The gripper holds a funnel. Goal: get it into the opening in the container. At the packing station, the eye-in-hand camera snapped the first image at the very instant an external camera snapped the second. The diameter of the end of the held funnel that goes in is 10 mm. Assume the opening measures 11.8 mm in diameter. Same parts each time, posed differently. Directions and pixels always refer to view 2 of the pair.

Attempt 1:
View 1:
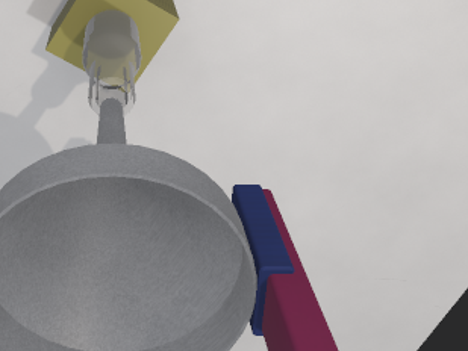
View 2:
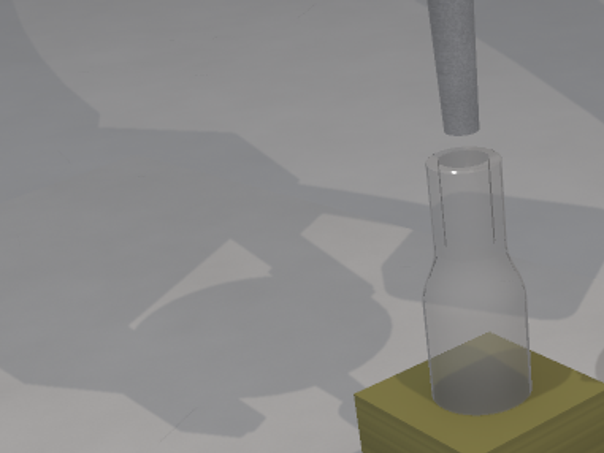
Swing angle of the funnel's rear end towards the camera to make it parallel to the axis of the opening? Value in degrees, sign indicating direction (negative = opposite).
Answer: 0
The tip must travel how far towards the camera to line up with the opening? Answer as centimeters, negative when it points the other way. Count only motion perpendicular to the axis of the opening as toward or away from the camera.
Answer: +0.01
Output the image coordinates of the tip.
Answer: (461, 130)
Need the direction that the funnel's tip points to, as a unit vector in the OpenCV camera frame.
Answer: [0.06, 0.84, 0.54]

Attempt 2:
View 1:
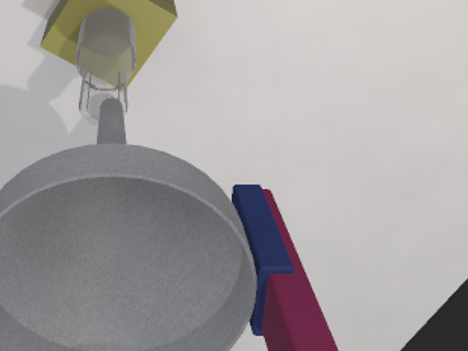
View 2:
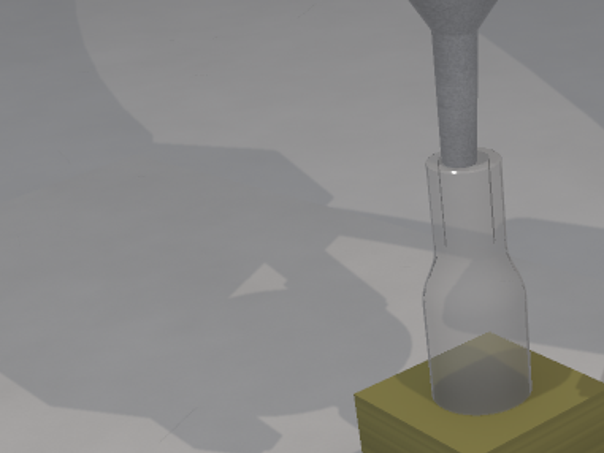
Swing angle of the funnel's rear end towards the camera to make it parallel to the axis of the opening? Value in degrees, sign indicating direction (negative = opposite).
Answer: -2
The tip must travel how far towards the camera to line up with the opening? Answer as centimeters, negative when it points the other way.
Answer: -0.28
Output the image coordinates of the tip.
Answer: (459, 161)
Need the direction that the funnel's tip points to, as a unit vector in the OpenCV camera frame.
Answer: [0.00, 0.82, 0.57]

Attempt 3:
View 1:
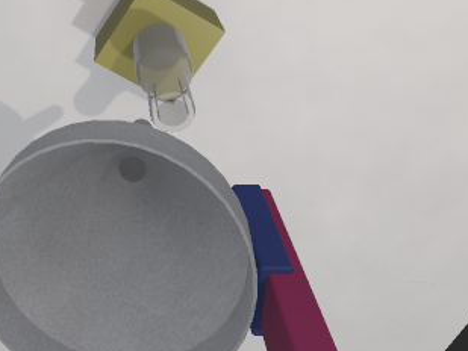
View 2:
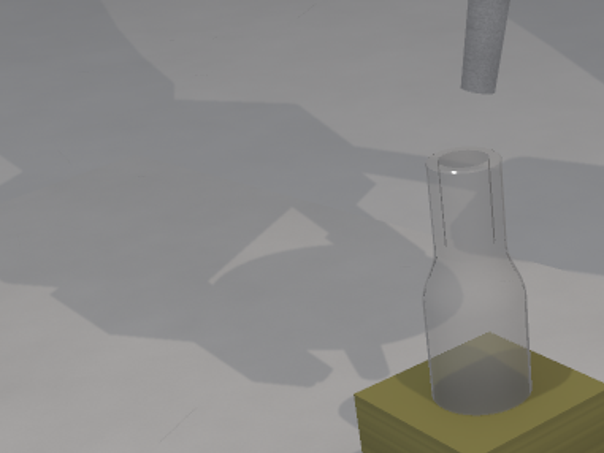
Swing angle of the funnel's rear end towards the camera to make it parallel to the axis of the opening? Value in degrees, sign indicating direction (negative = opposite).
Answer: +5
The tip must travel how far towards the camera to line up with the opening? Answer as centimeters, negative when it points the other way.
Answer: +1.16
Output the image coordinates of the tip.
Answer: (477, 90)
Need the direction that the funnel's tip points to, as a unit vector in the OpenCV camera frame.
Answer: [-0.14, 0.88, 0.45]
